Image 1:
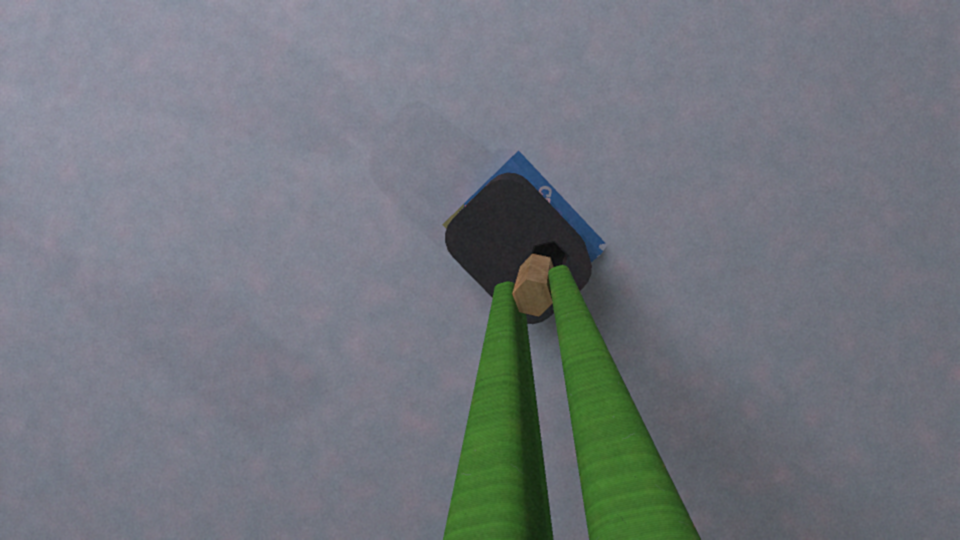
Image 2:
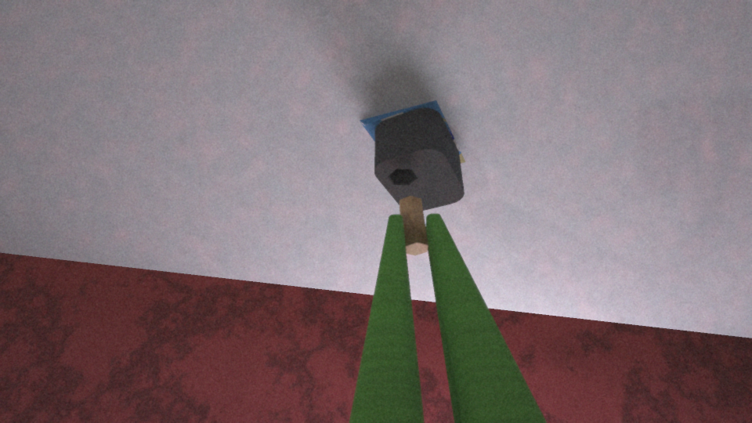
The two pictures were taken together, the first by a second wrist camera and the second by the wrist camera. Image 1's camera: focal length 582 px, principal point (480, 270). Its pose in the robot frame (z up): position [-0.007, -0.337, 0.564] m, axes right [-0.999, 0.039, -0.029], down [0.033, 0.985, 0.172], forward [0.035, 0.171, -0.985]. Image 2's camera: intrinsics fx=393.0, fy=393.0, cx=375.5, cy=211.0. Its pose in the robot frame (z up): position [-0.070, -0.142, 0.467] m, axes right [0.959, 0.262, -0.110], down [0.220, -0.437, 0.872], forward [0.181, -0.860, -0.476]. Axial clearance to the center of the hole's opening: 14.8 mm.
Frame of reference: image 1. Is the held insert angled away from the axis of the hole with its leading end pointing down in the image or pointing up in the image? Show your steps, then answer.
Leading end at (537, 270)
20 mm back along its center line: (534, 290)
If it were straight, that would be at (537, 286)
The difference has a component of 4.6 px down in the image
At about 3.13 px/mm, that's 4.6 / 3.13 = 1.5 mm
Its back end leans asin(1.5 / 20) = 4° that way, so its leading end points up in the image
So: up
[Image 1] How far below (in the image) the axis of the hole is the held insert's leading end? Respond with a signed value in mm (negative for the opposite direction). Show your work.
Leading end at (537, 270), hole at (548, 260)
Gap along the axis ≈ 14.8 mm
Pushed straight in, it lands at (538, 260)
Its miss has a component of 0.4 px up in the image
Scale that way ≈ 2.68 px/mm
Offset = 0.4 / 2.68 = 0.1 mm
So: -0.1
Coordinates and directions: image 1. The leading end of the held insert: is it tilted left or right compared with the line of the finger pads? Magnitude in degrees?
right, 3°
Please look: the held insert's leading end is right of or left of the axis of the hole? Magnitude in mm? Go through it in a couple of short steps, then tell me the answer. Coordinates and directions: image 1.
Leading end at (537, 270), hole at (548, 260)
Gap along the axis ≈ 14.8 mm
Pushed straight in, it lands at (538, 260)
Its miss has a component of 10.1 px left
Scale that way ≈ 2.77 px/mm
Offset = 10.1 / 2.77 = 3.6 mm
So: left, 3.6 mm
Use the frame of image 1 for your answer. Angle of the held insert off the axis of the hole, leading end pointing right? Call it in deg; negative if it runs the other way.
3
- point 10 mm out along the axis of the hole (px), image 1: (548, 267)
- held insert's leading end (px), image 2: (410, 203)
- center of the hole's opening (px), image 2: (402, 177)
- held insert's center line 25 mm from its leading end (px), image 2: (415, 247)
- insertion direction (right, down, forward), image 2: [0.01, -0.85, 0.52]
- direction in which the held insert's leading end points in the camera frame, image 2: [-0.06, -0.82, 0.57]
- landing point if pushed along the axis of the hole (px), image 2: (409, 178)
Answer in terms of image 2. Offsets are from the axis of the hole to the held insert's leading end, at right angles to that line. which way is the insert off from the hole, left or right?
right
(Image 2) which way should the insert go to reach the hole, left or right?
left
